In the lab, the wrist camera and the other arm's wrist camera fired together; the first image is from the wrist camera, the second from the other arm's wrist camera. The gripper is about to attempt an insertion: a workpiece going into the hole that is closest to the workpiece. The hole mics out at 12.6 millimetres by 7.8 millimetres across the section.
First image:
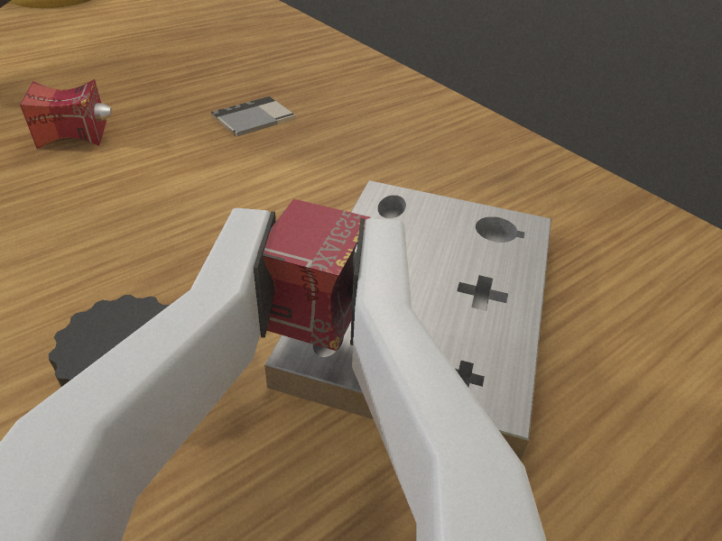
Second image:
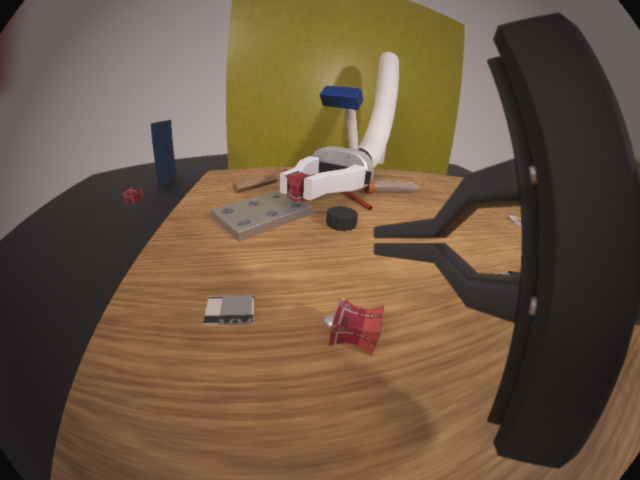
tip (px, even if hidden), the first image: [315, 324]
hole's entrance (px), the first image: [328, 339]
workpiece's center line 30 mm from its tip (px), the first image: [314, 236]
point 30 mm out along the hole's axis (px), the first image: [329, 256]
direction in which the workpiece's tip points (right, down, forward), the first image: [-0.05, 0.74, 0.67]
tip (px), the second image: [298, 202]
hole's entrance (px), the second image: [296, 205]
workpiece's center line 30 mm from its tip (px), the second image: [299, 176]
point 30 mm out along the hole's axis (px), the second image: [296, 180]
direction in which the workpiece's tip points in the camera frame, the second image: [-0.06, 0.85, 0.52]
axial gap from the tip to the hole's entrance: 5.4 mm
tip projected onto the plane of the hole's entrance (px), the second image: [298, 206]
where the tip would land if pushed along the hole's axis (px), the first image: [315, 337]
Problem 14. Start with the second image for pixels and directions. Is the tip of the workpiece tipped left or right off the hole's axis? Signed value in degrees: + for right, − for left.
0
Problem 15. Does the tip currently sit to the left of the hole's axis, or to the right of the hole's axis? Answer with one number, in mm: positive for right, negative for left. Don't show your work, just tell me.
2.8
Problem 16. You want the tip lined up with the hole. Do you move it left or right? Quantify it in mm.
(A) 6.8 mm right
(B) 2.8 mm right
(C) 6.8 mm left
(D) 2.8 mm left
D
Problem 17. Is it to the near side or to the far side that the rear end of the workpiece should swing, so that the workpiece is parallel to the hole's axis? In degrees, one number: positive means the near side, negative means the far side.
0
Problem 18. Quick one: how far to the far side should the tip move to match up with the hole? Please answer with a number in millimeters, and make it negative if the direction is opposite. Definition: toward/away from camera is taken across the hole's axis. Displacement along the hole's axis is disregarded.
2.3
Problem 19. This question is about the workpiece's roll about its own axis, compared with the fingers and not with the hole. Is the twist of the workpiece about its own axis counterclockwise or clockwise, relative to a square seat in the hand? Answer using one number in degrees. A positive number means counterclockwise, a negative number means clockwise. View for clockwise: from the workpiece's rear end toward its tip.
-15
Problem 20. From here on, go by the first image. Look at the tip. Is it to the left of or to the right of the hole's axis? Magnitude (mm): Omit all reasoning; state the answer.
left, 3.5 mm
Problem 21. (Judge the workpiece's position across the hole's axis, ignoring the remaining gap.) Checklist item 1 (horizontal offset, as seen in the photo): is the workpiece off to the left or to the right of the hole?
Left
